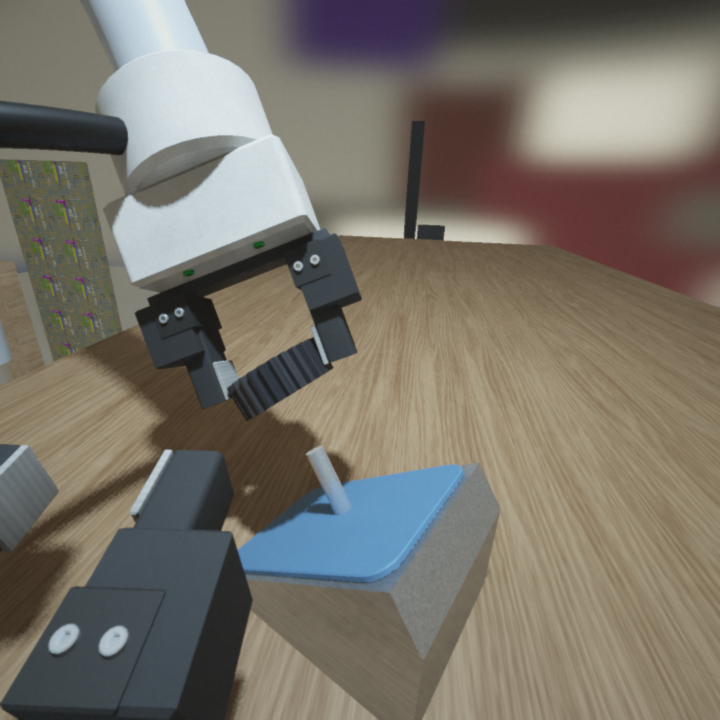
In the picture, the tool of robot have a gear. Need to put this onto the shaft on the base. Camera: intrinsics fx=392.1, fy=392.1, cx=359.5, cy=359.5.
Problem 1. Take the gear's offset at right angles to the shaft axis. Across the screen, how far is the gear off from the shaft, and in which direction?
2 mm to the right
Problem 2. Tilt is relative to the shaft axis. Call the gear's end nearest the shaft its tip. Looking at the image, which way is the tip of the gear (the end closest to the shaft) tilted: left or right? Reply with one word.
right
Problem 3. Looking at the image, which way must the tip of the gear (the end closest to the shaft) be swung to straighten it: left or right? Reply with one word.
left
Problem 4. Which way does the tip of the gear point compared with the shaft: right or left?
Right
